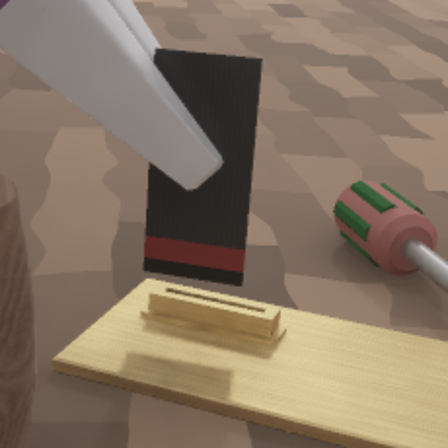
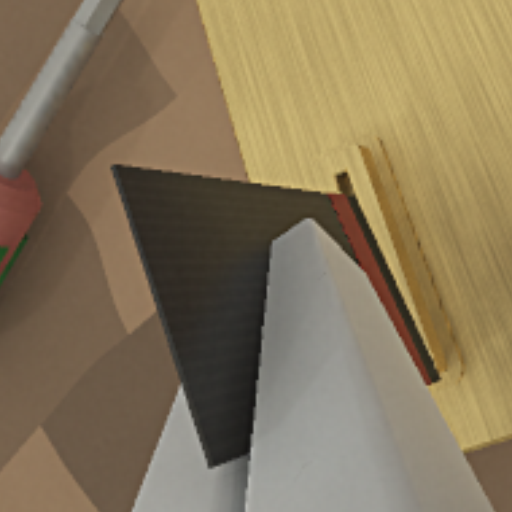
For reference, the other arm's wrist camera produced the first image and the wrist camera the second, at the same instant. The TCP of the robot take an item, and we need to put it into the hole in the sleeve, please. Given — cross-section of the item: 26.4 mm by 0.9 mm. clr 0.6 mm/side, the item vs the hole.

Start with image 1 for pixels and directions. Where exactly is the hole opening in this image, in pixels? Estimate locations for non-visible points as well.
[214, 299]

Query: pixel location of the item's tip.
[192, 278]

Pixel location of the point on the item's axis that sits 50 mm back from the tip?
[205, 87]

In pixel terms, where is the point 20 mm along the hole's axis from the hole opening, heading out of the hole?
[219, 228]

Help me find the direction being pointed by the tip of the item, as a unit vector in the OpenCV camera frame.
[-0.04, 0.94, 0.35]

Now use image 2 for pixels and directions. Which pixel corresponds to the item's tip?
[393, 284]

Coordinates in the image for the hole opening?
[370, 261]

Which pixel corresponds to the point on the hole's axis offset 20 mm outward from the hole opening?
[313, 262]

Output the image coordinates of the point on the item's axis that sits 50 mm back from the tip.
[208, 299]

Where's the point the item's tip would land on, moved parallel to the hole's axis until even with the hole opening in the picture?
[410, 283]

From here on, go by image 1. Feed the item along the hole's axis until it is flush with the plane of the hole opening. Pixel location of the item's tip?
[190, 302]

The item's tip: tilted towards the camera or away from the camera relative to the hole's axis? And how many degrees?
0°

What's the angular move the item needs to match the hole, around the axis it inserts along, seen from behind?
7 degrees clockwise

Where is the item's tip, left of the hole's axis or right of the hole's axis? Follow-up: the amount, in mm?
left, 6.2 mm

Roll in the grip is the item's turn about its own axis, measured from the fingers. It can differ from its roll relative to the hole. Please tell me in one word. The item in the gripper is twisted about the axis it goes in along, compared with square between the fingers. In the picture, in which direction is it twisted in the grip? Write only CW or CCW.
CW

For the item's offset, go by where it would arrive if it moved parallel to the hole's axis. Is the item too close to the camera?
Yes.
